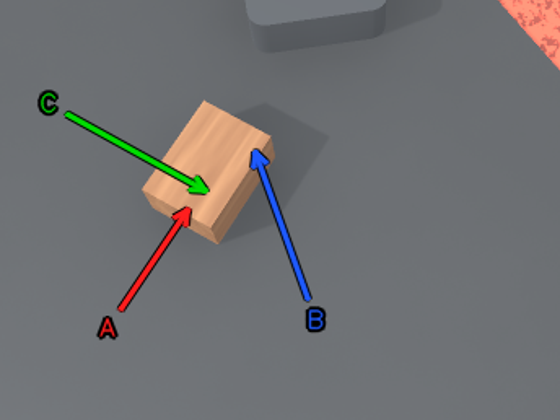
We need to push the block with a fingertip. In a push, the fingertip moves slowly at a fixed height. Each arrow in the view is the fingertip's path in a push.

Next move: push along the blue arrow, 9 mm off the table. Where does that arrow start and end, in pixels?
From (307, 298) to (255, 152)

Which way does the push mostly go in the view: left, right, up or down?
up

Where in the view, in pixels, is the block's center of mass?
(211, 172)

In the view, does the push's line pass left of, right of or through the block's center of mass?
Right of it

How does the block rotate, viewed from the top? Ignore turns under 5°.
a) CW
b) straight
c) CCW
c
